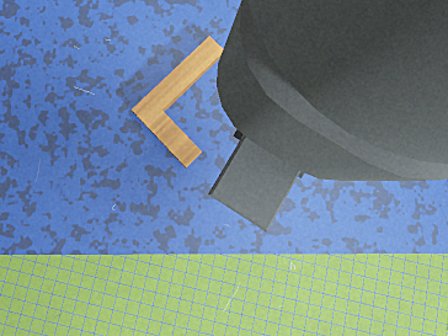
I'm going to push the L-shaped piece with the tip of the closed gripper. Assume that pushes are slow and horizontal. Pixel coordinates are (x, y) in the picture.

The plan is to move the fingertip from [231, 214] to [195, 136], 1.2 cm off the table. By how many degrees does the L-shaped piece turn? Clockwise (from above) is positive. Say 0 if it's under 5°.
0
